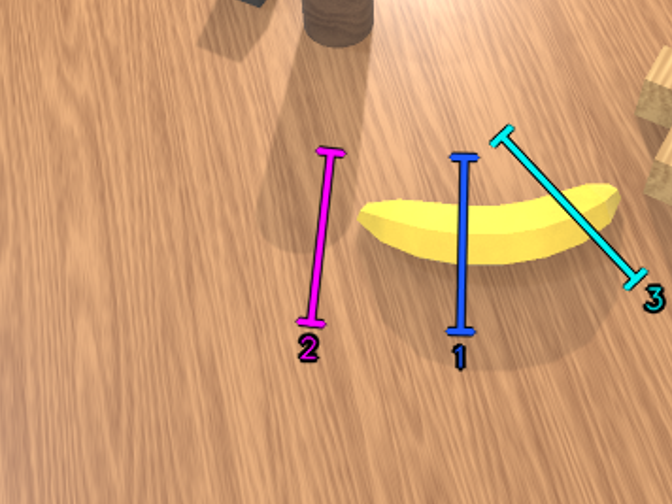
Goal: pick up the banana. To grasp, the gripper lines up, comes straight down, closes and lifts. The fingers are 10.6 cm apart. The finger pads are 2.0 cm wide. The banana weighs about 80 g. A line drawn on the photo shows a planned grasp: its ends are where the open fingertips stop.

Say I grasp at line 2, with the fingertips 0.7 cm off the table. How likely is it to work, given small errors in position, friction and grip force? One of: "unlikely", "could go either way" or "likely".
unlikely
